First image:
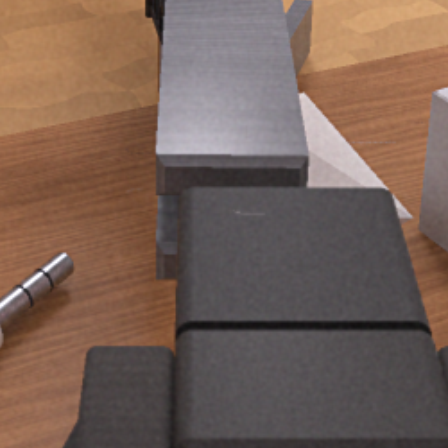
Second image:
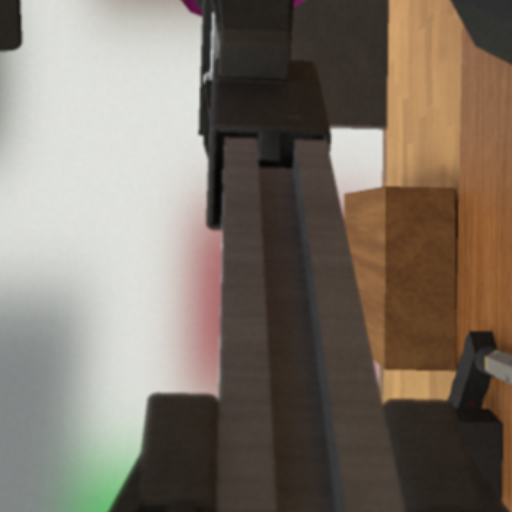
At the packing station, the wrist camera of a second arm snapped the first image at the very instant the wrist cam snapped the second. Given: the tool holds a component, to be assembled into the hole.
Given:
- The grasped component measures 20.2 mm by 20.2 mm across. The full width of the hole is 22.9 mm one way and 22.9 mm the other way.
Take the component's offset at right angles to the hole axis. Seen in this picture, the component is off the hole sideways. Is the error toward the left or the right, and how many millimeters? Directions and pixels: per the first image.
Toward the left, 6 mm
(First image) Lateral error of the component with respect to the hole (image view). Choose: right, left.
Left
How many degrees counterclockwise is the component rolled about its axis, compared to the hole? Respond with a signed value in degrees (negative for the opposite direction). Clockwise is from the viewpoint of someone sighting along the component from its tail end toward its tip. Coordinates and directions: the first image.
+1
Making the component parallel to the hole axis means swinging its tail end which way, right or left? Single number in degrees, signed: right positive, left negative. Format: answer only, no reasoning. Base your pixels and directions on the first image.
0
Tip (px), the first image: [230, 224]
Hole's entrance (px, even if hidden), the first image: [283, 274]
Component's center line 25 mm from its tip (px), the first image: [226, 129]
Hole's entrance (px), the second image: [267, 181]
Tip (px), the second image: [273, 181]
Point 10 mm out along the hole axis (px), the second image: [269, 205]
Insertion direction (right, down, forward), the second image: [0.00, -0.39, 0.92]
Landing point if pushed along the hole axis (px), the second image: [271, 156]
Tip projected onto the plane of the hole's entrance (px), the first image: [233, 277]
